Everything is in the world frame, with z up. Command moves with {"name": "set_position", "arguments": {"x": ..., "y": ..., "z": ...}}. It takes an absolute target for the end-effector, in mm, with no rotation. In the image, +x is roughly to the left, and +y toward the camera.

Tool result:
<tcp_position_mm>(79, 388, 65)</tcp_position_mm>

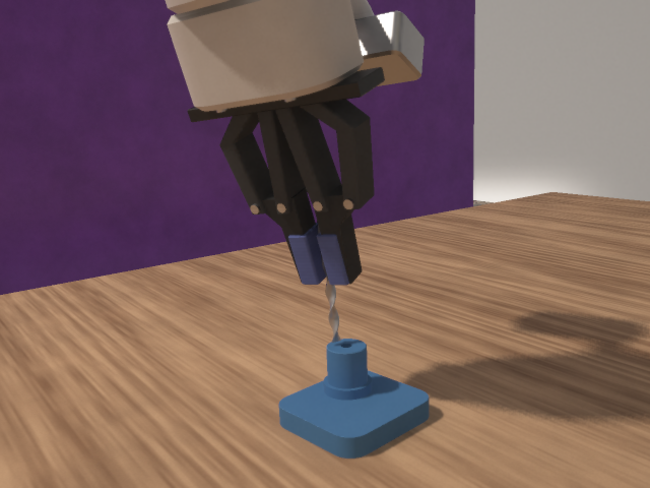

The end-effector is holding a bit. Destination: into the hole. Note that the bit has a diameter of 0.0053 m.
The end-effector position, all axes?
(79, 388, 65)
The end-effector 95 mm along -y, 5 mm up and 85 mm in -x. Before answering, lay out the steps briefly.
Now at (79, 388, 65)
Move by (-85, -95, 5)
x: 79 - 85 = -6
y: 388 - 95 = 293
z: 65 + 5 = 70
Final answer: {"name": "set_position", "arguments": {"x": -6, "y": 293, "z": 70}}
